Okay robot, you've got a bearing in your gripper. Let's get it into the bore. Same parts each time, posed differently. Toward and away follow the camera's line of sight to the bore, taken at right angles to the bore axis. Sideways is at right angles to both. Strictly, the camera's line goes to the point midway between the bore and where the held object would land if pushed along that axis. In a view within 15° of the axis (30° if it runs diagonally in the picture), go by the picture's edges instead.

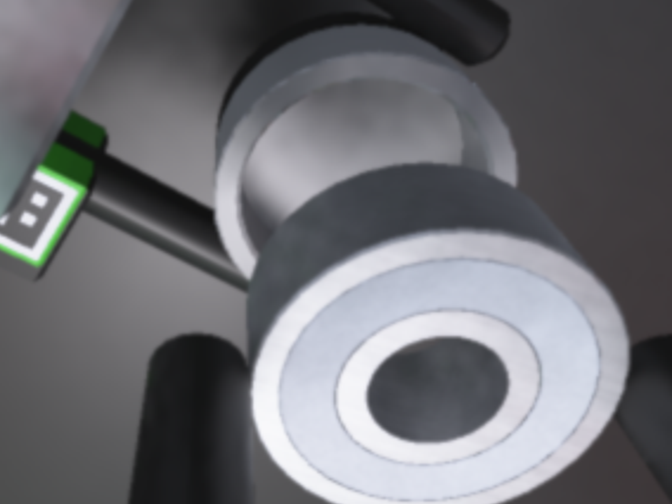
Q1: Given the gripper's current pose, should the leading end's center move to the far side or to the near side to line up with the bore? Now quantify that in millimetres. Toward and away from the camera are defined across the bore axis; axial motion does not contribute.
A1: 0.0 mm
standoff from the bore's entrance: 26.0 mm

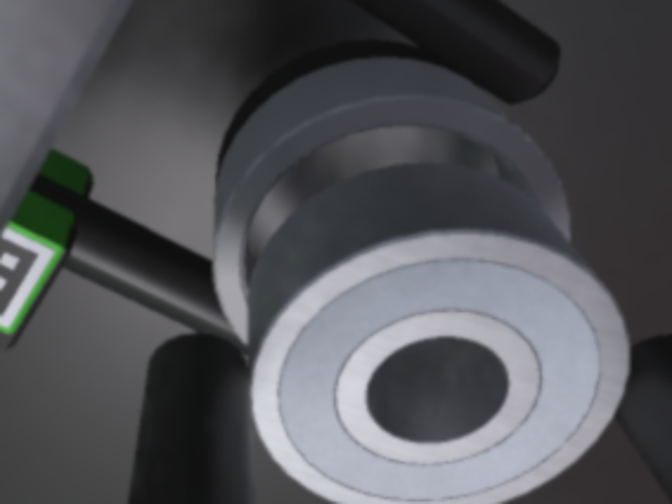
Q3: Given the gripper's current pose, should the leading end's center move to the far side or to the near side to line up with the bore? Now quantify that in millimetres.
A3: 0.0 mm
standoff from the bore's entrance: 8.7 mm
